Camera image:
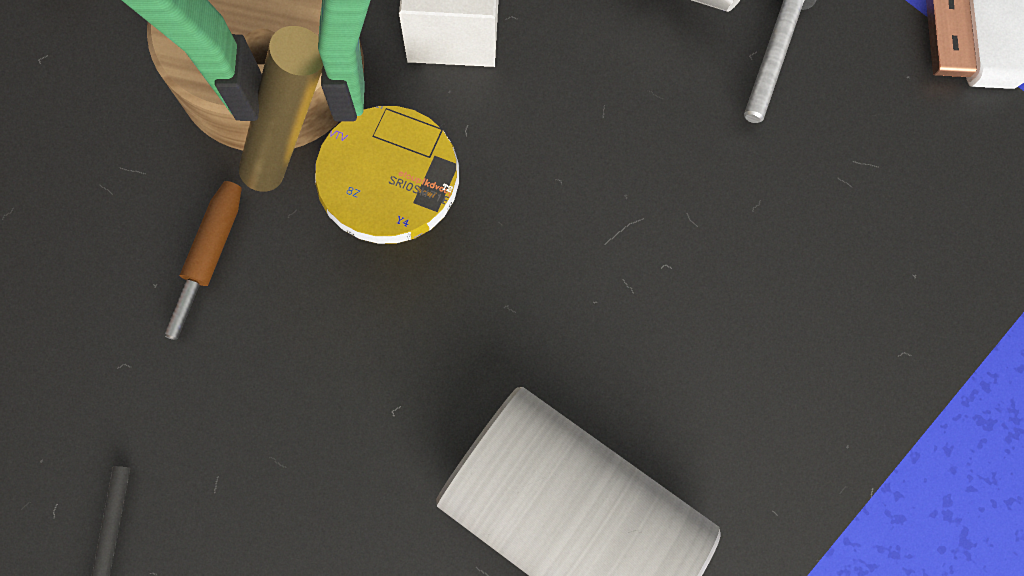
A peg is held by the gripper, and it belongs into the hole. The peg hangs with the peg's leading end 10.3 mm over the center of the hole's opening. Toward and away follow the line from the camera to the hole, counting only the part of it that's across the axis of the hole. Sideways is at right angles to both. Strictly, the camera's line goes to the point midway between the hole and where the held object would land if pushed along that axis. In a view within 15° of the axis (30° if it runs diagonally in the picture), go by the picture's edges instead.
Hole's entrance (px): [260, 46]
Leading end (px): [261, 171]
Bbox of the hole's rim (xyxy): [240, 28, 281, 64]
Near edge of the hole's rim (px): [269, 62]
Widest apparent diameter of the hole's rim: 41 px
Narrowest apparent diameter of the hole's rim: 36 px
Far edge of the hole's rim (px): [252, 30]
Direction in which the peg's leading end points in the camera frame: [-0.37, 0.30, 0.88]
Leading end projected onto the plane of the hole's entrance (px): [270, 186]
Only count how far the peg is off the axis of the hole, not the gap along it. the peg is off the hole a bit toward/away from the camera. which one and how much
toward, 40.8 mm
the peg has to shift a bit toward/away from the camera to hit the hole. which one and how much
away, 40.8 mm
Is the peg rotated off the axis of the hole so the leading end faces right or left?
Left
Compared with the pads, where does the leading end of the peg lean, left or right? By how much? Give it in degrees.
21° left
